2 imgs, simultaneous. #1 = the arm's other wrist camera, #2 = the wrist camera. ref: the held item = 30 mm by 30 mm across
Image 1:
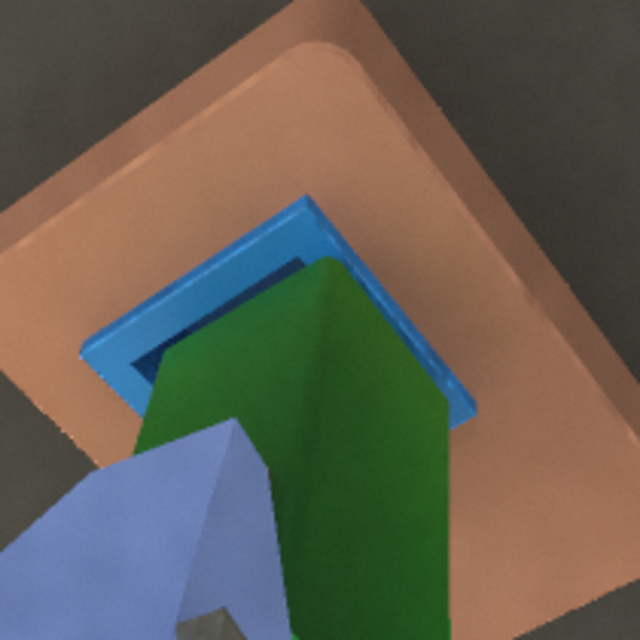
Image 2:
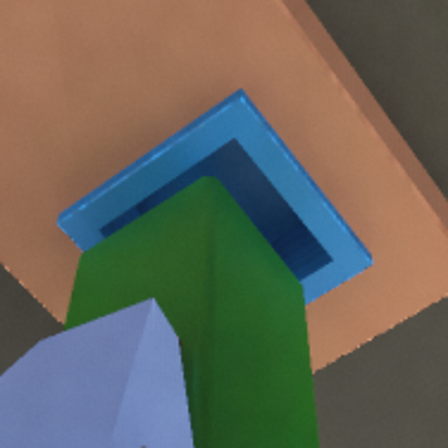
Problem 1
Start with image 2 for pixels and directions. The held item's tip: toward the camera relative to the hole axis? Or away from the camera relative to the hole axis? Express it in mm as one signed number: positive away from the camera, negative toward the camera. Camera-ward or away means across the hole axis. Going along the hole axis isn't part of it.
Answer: +4.0
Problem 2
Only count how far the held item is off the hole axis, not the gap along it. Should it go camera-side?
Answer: Yes.
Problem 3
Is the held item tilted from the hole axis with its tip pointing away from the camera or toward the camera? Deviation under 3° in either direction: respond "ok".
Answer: ok
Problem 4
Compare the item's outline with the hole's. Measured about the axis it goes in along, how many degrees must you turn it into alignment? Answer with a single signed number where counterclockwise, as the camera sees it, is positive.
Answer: +2 degrees
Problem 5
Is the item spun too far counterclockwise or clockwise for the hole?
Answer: Clockwise
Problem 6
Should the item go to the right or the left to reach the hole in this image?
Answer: The right
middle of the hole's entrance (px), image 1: [279, 386]
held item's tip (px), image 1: [307, 382]
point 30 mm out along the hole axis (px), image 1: [257, 517]
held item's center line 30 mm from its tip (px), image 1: [287, 518]
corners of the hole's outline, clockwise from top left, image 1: [129, 363], [298, 255], [426, 409], [262, 502]
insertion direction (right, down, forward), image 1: [0.03, -0.58, 0.81]
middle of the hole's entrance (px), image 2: [217, 245]
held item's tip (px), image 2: [192, 276]
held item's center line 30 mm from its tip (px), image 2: [187, 378]
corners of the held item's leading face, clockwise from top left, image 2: [73, 258], [211, 171], [308, 293], [175, 369]
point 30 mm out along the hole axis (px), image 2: [214, 342]
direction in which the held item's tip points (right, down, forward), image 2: [-0.03, -0.56, 0.83]
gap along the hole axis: 4.5 mm
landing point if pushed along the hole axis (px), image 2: [193, 263]
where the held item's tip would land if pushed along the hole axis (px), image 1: [309, 365]
